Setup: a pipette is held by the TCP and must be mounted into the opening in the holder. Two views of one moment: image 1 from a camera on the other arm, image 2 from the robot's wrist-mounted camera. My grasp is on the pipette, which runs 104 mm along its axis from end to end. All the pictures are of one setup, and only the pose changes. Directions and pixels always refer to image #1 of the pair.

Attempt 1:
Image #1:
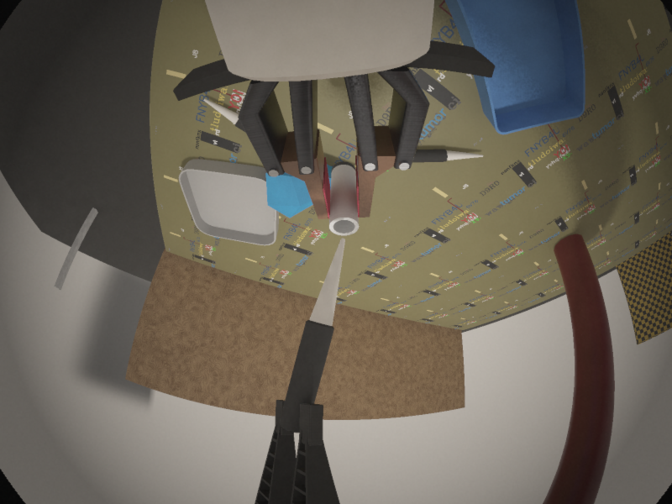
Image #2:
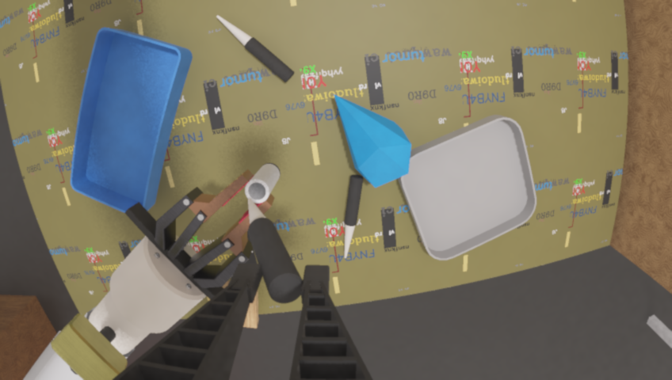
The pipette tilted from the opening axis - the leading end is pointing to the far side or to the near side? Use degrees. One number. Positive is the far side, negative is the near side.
-16

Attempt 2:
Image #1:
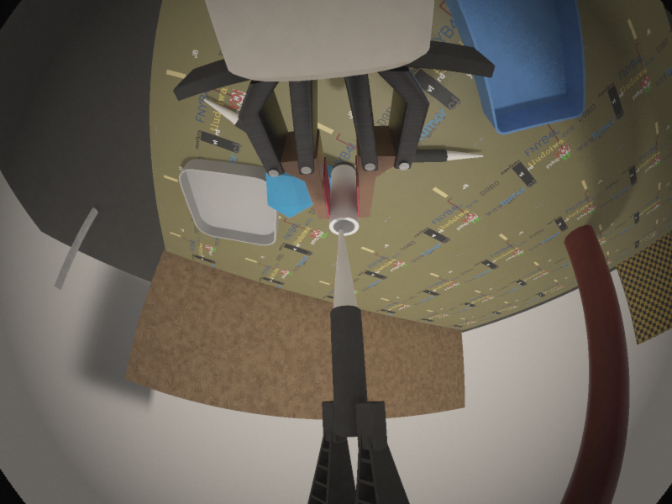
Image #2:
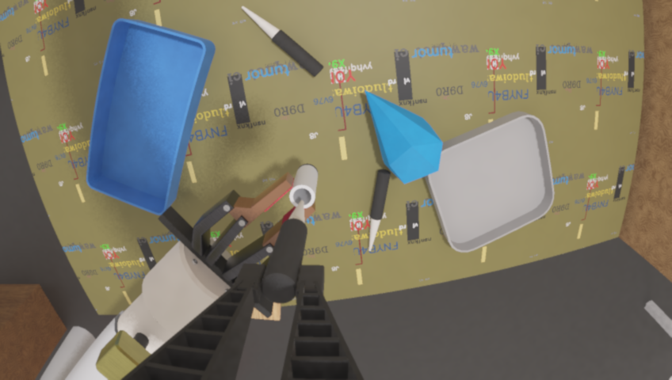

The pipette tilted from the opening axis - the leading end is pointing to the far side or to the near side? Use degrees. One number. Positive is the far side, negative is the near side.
-2

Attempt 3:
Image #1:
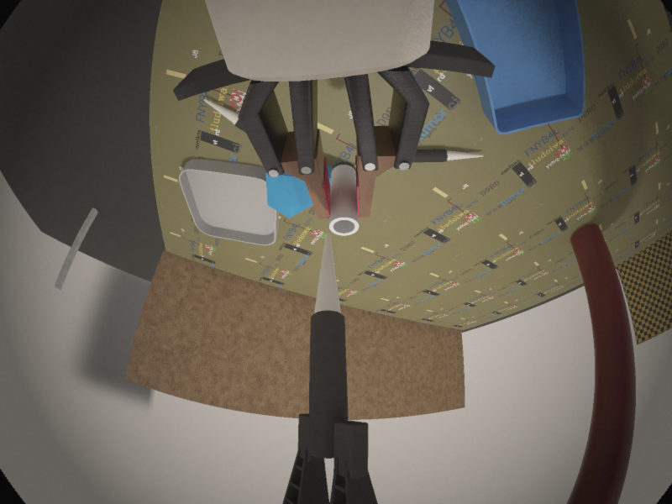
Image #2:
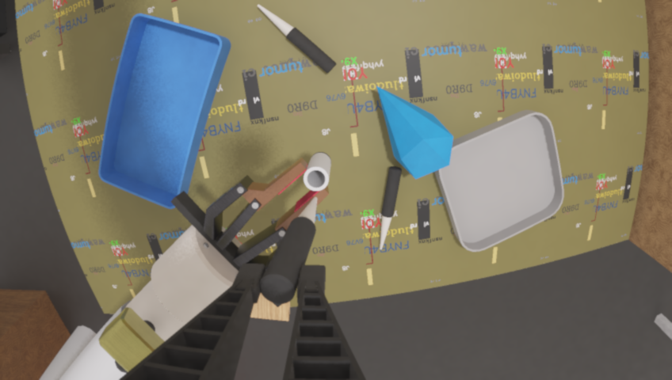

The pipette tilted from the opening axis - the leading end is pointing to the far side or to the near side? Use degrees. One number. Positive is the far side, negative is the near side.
4

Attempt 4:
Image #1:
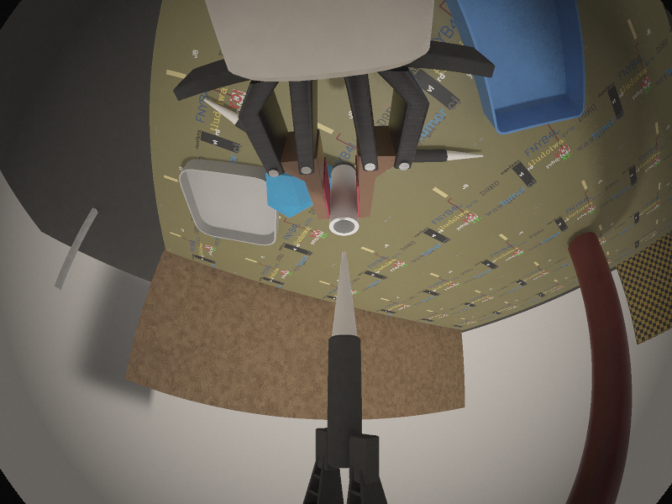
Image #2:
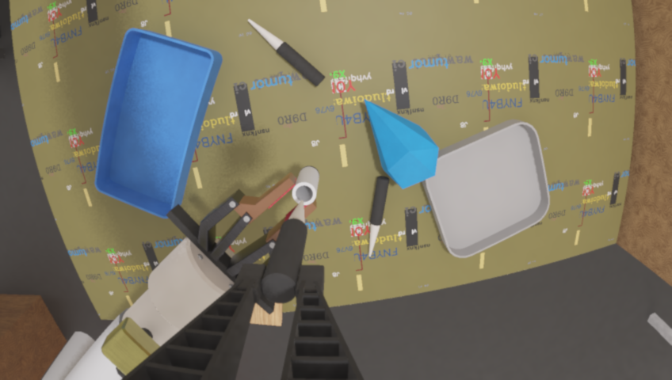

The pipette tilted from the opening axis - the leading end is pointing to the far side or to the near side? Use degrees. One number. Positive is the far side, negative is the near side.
0

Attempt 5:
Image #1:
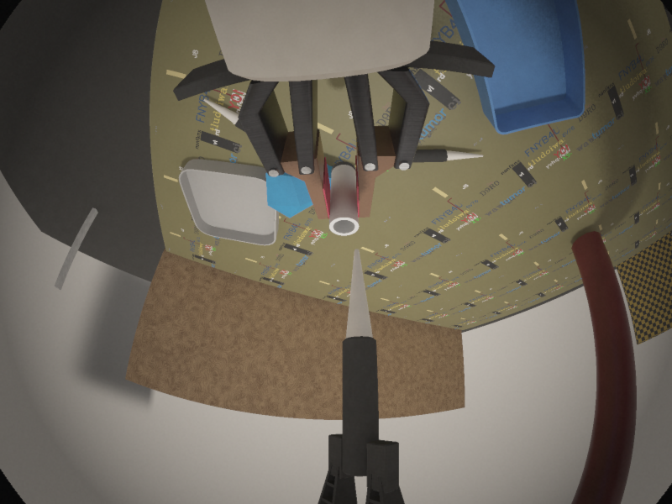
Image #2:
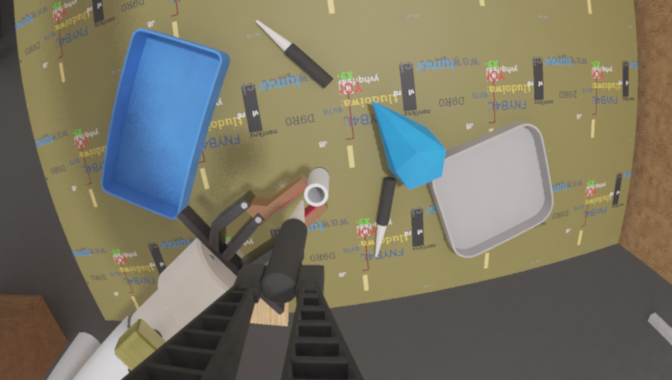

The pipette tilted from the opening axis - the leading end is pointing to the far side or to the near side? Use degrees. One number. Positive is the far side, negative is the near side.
0

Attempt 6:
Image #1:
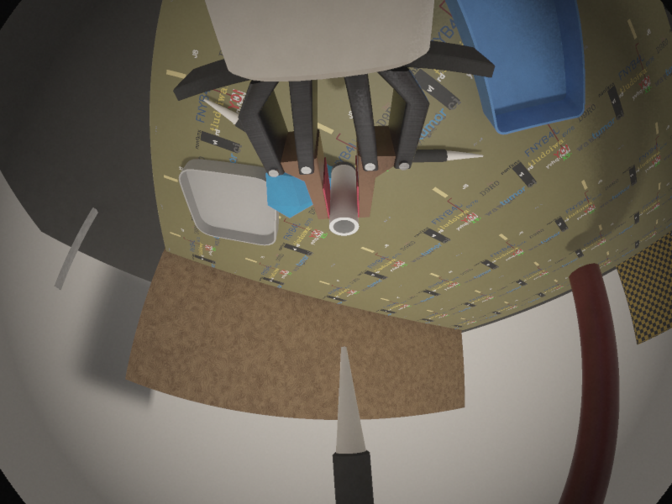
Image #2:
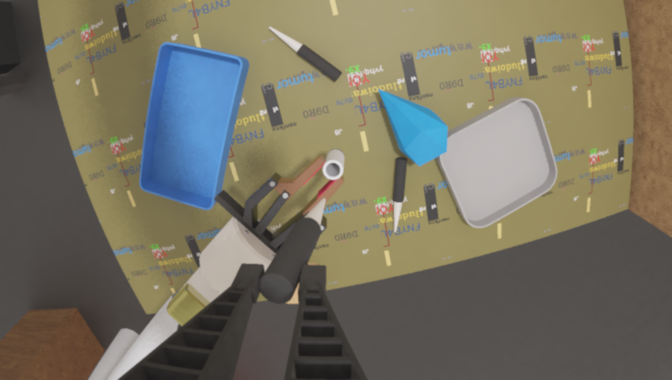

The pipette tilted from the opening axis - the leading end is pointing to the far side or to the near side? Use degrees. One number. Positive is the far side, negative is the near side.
5
